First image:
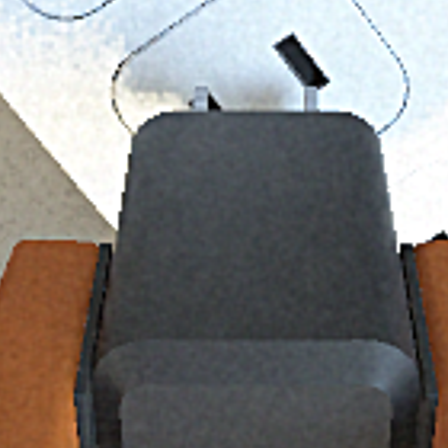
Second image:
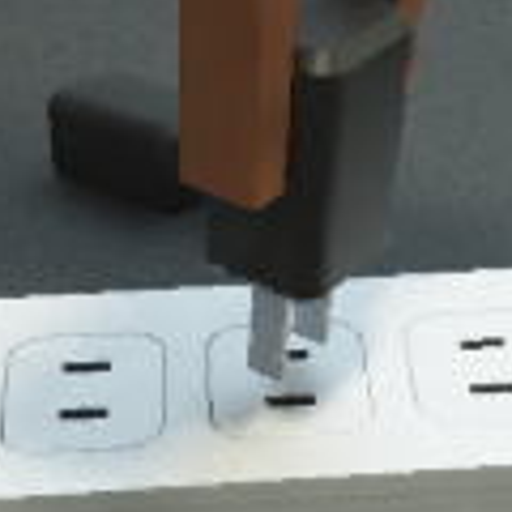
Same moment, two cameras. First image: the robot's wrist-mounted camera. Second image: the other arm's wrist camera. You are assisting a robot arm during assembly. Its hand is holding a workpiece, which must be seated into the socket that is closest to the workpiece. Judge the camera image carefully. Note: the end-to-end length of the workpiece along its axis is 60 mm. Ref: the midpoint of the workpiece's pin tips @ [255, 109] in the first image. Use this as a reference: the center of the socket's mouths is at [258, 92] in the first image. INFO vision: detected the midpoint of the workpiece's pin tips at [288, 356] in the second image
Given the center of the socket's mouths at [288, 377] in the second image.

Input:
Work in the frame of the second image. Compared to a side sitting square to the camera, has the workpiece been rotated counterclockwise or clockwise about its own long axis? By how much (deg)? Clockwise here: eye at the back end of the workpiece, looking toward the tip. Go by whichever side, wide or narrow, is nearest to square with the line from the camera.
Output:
clockwise, 30.3 degrees
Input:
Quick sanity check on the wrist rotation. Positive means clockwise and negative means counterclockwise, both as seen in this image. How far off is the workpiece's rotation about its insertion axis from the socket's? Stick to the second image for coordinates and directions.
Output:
36.5°
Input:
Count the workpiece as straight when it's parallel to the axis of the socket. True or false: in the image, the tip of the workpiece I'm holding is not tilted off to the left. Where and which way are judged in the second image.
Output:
False
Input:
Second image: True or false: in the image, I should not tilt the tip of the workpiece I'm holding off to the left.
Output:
True
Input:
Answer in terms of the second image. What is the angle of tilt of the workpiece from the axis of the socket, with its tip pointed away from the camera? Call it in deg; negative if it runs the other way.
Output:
0.7
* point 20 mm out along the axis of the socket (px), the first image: [251, 165]
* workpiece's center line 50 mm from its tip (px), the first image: [255, 384]
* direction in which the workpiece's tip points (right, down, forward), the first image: [0.00, -0.38, 0.92]
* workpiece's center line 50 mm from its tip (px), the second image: [310, 76]
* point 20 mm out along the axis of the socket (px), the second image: [284, 272]
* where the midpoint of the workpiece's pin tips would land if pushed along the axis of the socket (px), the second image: [288, 378]
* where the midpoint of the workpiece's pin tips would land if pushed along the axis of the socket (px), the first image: [257, 94]
